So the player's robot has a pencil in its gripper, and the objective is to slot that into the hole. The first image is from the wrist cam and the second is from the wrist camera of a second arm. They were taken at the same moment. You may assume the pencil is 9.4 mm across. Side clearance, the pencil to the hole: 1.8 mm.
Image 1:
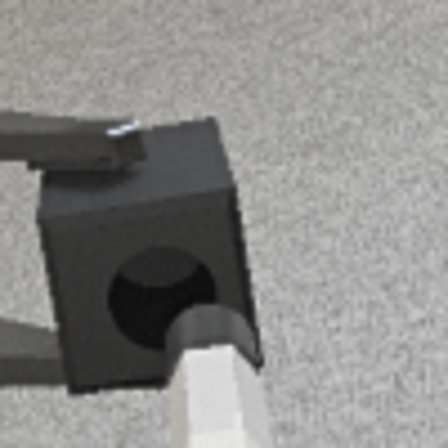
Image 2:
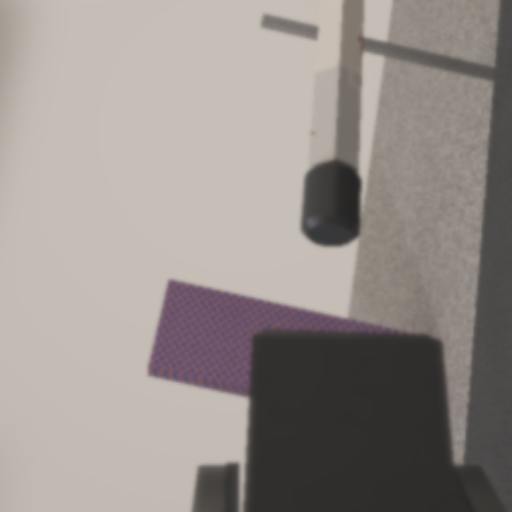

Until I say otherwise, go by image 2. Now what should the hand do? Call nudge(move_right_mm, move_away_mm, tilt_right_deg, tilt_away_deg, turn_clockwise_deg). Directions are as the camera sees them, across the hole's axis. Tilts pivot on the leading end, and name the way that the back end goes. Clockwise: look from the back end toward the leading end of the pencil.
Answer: nudge(1.9, -4.3, -3, 1, 0)
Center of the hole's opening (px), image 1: (163, 299)
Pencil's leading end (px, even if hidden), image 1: (209, 342)
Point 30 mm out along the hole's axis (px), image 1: (173, 388)
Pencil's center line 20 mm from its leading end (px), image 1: (217, 422)
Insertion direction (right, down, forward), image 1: [0.03, -0.26, 0.96]
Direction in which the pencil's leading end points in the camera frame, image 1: [0.05, -0.32, 0.95]
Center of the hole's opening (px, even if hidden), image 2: (344, 367)
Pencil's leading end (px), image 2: (329, 236)
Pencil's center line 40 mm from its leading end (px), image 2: (340, 42)
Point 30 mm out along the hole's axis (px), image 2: (341, 180)
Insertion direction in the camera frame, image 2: [-0.06, 0.79, -0.60]
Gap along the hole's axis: 22.6 mm
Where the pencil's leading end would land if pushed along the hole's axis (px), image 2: (330, 379)
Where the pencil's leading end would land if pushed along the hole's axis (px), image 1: (197, 279)
